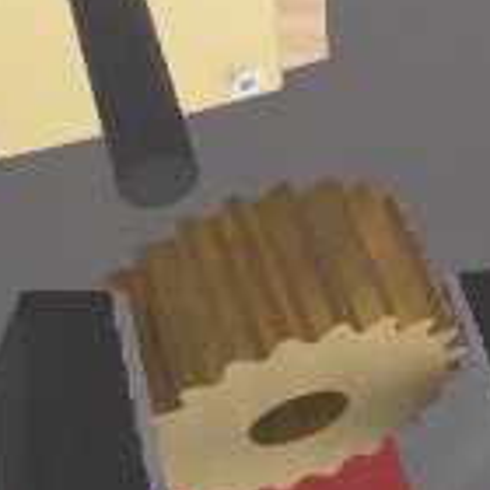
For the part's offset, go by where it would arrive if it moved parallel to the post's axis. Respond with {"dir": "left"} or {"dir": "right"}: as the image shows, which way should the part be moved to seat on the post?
{"dir": "left"}

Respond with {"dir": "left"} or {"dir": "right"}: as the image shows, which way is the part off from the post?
{"dir": "right"}

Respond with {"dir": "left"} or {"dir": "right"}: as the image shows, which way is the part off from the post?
{"dir": "right"}

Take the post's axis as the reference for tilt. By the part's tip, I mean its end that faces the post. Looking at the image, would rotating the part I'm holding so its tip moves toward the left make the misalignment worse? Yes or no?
Yes

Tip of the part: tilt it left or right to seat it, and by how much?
Right by 3°

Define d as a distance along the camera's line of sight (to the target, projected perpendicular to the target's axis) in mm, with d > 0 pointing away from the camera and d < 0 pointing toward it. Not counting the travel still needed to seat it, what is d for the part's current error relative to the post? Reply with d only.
-0.9

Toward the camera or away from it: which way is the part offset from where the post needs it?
Toward

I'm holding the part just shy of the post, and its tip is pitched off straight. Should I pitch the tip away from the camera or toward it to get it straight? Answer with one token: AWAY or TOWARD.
AWAY

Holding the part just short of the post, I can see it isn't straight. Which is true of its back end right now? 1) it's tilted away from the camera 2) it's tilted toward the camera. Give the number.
1

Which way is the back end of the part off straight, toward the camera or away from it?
Away from the camera, by 2°.
